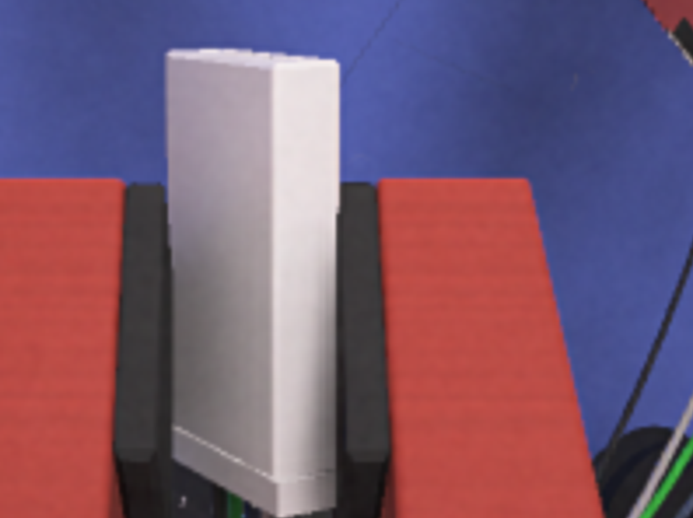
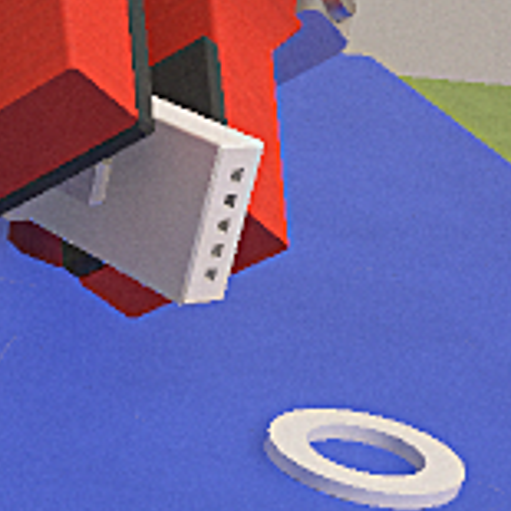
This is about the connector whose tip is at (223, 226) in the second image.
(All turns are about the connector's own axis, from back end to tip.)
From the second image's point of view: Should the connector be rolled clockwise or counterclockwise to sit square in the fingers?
clockwise
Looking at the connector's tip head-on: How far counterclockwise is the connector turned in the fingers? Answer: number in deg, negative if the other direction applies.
31
